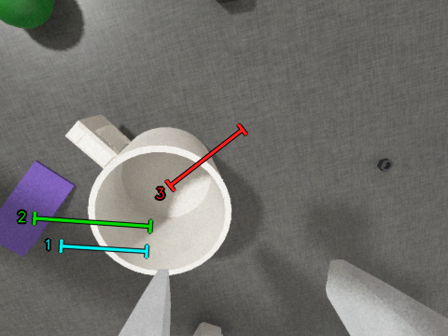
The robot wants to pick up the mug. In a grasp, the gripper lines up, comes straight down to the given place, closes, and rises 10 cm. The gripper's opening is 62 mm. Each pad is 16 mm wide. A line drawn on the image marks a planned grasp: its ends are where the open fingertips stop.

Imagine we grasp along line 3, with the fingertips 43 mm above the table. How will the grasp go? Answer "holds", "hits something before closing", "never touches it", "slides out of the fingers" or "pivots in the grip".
holds
